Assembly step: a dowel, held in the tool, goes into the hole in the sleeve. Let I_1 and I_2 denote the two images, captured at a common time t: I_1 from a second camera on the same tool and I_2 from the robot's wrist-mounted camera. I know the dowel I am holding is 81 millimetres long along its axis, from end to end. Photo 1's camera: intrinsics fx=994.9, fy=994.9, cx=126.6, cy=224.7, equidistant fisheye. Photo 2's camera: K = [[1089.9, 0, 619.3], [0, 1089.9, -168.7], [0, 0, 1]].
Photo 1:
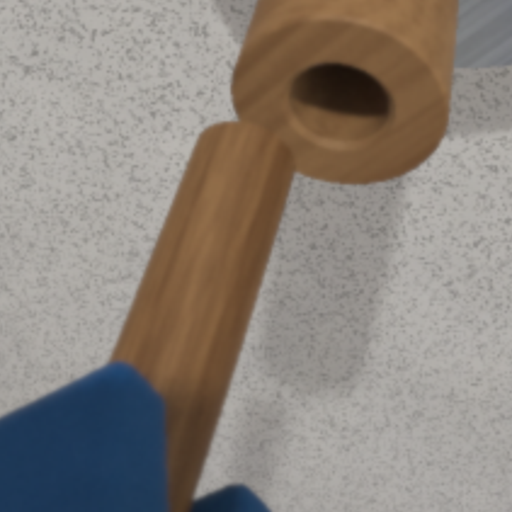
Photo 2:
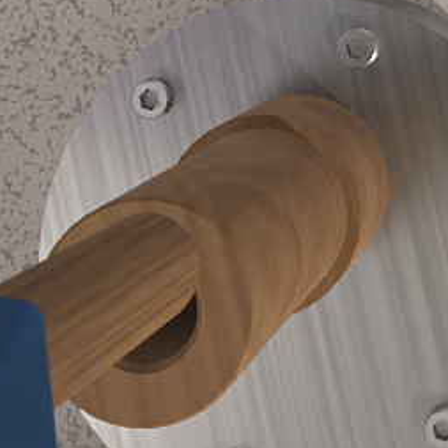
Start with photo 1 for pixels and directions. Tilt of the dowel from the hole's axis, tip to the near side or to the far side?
near side
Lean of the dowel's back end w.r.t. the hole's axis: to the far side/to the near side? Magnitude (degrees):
2° to the far side
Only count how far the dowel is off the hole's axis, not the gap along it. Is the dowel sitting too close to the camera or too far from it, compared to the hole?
Too far
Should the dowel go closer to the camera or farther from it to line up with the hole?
Closer
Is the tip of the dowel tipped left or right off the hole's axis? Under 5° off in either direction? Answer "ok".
ok
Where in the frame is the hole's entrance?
(338, 107)
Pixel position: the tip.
(244, 159)
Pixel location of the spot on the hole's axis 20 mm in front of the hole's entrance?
(309, 233)
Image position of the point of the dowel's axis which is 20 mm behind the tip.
(196, 298)
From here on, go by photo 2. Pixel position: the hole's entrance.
(143, 313)
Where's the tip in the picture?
(145, 269)
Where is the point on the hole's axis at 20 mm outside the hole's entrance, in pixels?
(47, 391)
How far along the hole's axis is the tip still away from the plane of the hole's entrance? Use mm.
9.6 mm
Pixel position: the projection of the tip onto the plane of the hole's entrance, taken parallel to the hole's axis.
(183, 241)
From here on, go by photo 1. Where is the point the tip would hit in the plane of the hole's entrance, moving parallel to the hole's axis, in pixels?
(261, 104)
